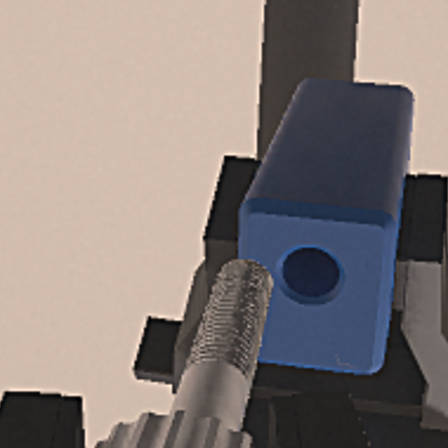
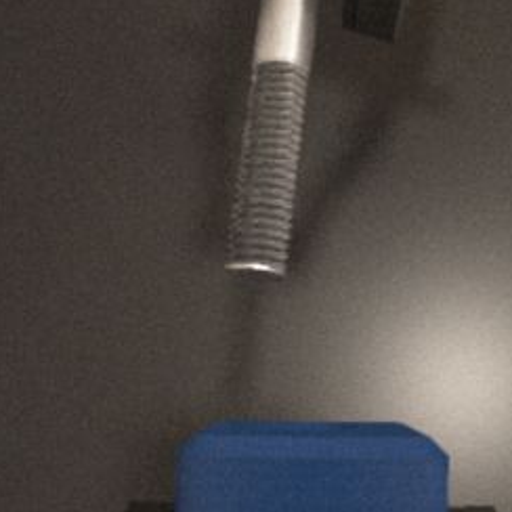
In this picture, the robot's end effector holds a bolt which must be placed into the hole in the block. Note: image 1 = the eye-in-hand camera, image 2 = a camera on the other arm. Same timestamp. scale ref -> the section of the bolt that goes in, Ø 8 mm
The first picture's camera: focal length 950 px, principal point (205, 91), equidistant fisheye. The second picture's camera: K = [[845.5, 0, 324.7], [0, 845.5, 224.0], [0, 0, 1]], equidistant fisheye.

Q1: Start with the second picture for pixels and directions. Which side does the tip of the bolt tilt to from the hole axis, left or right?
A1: Left

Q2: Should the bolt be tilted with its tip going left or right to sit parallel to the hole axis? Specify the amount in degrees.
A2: Right, 5.2°

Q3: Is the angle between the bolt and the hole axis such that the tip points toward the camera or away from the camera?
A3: Toward

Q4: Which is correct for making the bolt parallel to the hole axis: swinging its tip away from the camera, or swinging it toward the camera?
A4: Away

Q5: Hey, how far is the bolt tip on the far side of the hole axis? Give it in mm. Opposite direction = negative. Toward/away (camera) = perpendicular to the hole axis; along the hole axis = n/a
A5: 8.6

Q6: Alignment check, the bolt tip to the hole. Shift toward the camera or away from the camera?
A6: Toward
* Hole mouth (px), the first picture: (309, 275)
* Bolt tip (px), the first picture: (244, 283)
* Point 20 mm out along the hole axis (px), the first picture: (287, 348)
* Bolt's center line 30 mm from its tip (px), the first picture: (210, 401)
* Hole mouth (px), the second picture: (308, 426)
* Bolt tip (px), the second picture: (254, 275)
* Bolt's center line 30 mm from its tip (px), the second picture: (282, 54)
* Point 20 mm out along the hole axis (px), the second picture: (310, 245)
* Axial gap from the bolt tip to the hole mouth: 17.5 mm
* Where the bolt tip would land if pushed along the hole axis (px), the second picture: (251, 421)
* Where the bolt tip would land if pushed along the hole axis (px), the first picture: (268, 224)

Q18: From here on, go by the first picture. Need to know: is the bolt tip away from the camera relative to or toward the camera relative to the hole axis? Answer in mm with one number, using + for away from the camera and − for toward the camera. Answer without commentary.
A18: -6.4
